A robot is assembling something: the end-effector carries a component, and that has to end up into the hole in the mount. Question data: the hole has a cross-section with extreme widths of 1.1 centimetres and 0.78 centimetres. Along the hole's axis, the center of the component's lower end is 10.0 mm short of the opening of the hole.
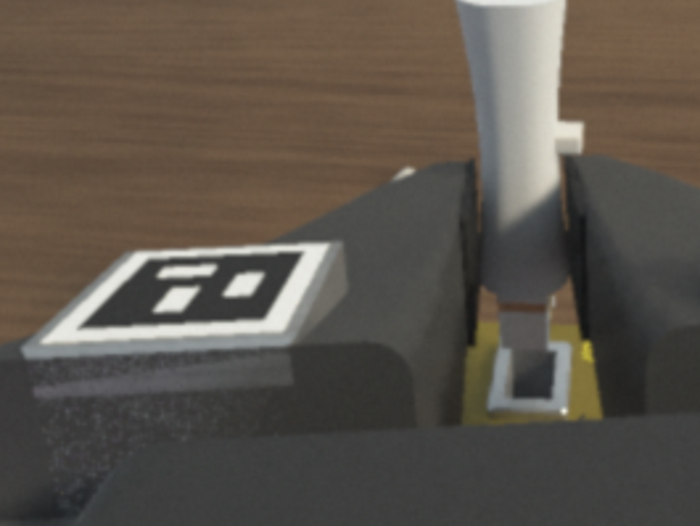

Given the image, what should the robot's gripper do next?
It's lined up and straight, so push it straight in.
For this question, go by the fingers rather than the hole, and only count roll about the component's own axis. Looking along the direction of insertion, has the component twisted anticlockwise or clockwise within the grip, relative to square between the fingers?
clockwise
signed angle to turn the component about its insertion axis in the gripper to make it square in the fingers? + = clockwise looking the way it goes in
-7°
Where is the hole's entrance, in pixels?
[530, 373]
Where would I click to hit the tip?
[527, 327]
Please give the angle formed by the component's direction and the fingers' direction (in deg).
75°
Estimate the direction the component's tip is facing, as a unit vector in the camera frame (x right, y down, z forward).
[0.03, 0.85, 0.53]
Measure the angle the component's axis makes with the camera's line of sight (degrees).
48°
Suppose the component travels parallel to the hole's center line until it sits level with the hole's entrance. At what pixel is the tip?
[529, 374]
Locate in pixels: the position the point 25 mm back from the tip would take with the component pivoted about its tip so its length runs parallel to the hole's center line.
[521, 191]
